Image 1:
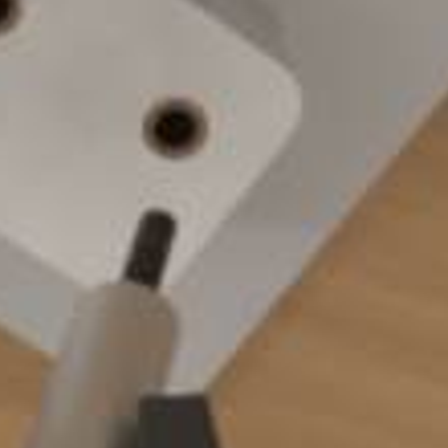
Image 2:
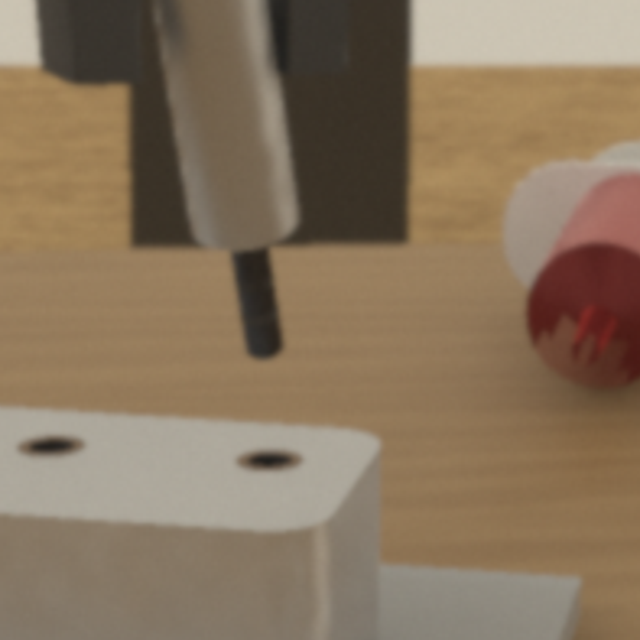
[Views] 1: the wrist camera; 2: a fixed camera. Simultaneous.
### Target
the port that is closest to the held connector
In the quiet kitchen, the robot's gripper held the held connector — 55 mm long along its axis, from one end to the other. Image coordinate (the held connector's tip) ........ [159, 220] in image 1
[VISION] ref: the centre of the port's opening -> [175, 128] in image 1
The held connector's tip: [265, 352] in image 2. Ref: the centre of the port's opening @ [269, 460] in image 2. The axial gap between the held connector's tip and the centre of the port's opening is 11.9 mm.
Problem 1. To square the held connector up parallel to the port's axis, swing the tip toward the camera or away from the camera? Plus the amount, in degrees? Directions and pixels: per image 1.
Away, 13.4°
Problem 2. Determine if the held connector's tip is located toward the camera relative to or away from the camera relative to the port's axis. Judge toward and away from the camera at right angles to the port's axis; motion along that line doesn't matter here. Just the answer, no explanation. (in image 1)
Away
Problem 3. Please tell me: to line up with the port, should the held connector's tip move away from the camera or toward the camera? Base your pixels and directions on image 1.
Toward
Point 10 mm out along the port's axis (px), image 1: [180, 169]
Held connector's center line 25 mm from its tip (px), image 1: [98, 414]
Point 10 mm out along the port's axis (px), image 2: [269, 358]
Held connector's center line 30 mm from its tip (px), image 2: [220, 62]
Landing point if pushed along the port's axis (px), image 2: [265, 476]
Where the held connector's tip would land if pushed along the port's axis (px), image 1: [154, 169]
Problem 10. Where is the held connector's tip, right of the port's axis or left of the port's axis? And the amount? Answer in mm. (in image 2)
Left, 0.3 mm
